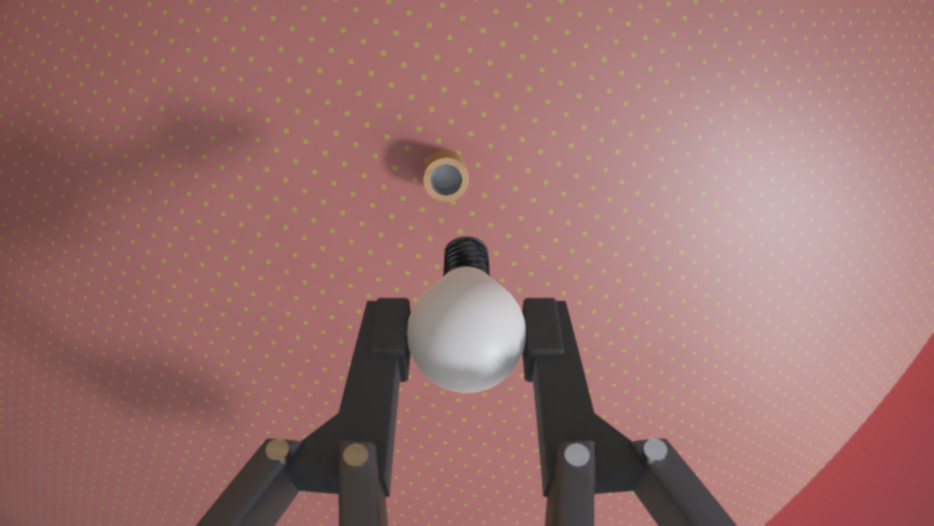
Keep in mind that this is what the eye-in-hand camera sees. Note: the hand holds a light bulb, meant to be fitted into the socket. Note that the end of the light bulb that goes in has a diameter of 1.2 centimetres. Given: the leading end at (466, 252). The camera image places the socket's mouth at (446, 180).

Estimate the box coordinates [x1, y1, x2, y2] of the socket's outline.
[430, 164, 462, 195]
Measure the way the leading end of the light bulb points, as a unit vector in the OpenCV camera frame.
[0.00, -0.68, 0.73]
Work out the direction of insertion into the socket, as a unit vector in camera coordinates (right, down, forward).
[-0.06, -0.38, 0.92]
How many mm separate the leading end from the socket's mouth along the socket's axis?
Hard to tell when looking along the axis: roughly 64 to 85 mm. A side view would help.
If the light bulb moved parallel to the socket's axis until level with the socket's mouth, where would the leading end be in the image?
(455, 186)
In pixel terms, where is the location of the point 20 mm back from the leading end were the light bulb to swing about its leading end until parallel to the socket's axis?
(471, 284)
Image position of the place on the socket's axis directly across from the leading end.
(452, 243)
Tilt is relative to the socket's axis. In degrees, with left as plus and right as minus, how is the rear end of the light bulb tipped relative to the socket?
+3°
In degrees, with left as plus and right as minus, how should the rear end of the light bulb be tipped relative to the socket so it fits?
-3°
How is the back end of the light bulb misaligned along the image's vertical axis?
Tilted down
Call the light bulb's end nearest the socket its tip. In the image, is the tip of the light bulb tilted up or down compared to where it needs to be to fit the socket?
up
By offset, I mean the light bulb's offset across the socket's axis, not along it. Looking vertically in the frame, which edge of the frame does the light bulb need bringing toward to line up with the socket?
The top edge
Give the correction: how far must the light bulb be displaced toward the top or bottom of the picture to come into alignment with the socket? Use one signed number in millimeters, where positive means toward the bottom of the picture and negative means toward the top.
-3 mm
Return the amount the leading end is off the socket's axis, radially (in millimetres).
5 mm
